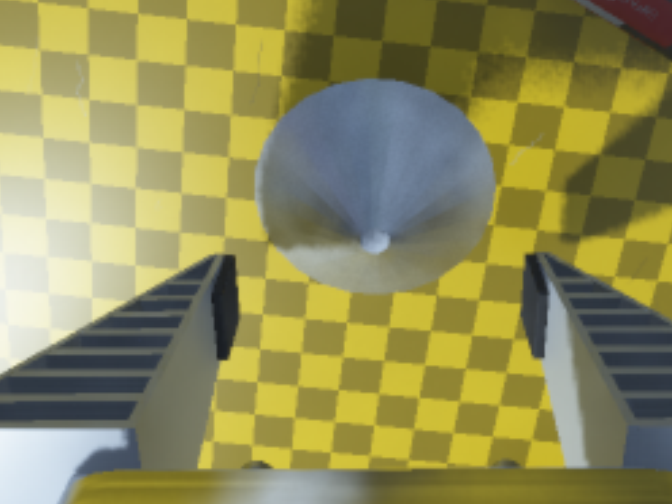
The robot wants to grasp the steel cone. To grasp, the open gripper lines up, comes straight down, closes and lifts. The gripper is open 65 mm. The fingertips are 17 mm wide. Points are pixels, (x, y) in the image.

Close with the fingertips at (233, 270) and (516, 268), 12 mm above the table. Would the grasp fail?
Yes
